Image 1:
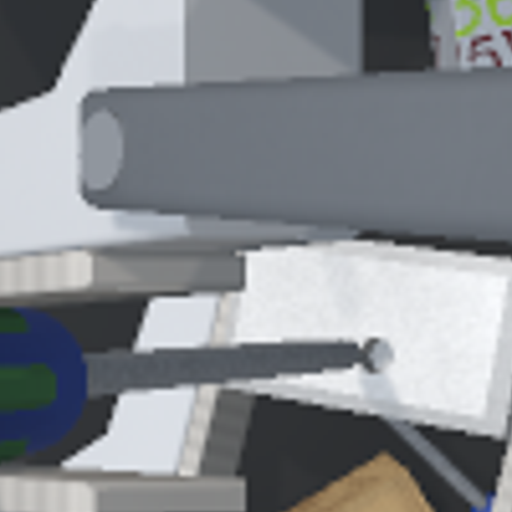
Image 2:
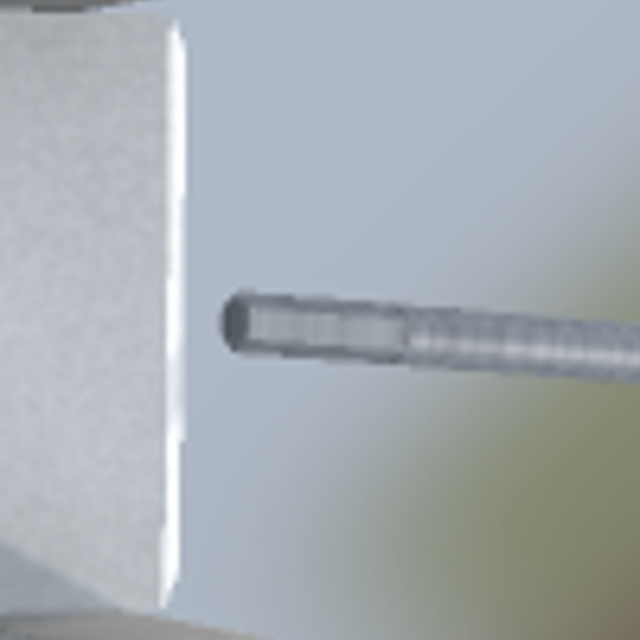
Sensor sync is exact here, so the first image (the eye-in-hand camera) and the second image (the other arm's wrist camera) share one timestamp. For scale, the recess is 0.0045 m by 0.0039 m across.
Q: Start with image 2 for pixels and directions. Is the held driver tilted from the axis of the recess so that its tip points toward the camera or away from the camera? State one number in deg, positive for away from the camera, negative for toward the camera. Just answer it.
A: 1
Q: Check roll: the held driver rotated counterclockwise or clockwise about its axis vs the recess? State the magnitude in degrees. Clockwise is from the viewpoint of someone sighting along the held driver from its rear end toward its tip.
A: Can't tell exactly from this view: somewhere between 30 deg clockwise and 8 deg counterclockwise. A closer look or another angle would help.
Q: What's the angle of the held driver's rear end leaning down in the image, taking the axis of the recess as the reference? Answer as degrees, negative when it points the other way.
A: 4
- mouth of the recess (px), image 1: (375, 356)
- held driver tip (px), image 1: (346, 354)
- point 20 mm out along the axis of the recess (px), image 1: (307, 354)
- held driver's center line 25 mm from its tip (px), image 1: (271, 360)
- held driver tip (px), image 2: (232, 322)
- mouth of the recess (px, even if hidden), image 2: (141, 343)
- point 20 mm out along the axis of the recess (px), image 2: (454, 342)
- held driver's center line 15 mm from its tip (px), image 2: (467, 340)
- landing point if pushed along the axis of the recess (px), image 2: (142, 322)
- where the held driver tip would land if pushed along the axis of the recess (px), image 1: (364, 354)
